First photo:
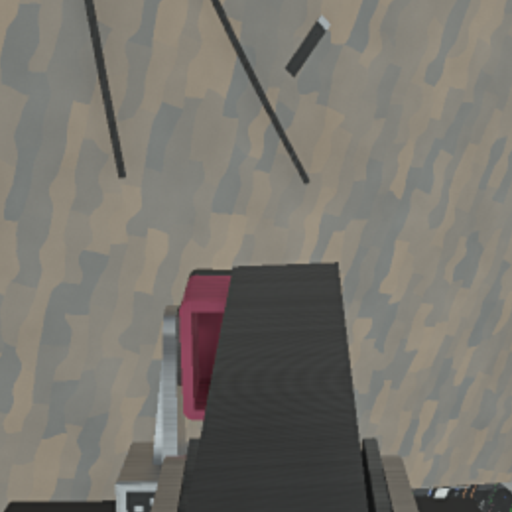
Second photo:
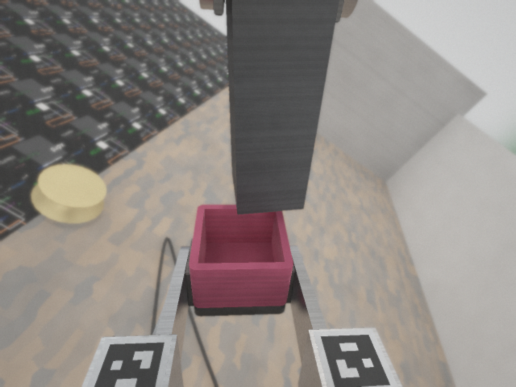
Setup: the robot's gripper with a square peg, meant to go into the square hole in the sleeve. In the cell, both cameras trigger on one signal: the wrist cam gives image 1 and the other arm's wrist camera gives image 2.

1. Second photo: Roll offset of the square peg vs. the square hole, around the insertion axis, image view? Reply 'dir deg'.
ccw 5

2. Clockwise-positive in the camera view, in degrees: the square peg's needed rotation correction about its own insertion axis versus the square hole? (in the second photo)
5°

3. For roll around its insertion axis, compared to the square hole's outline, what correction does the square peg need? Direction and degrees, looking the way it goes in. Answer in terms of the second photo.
Clockwise 5°

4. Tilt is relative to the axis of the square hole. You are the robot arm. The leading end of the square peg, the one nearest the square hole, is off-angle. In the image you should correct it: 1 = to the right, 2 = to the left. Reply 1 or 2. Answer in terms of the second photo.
2

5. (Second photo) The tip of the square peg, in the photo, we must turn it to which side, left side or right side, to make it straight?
left

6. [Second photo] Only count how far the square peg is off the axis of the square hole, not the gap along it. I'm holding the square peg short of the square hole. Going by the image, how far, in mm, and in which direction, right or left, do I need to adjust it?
7.6 mm, left

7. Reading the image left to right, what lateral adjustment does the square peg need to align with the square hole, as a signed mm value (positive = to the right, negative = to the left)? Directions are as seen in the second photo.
-7.6 mm

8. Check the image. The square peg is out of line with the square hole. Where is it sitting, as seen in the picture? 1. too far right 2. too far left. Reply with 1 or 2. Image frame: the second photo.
1

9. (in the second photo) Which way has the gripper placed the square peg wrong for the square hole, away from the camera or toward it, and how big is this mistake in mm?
Away from the camera, 16.4 mm.

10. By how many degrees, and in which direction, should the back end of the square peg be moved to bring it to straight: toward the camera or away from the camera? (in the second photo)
5°, away from the camera

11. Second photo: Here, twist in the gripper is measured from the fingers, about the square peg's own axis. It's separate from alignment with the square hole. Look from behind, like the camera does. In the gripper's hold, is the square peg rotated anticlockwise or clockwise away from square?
It's rotated anticlockwise by 5 degrees.

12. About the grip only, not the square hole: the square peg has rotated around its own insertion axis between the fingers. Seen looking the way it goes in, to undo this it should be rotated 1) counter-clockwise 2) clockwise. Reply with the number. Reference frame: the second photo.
2

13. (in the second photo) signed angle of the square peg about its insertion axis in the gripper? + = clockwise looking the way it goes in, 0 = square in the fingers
-5°
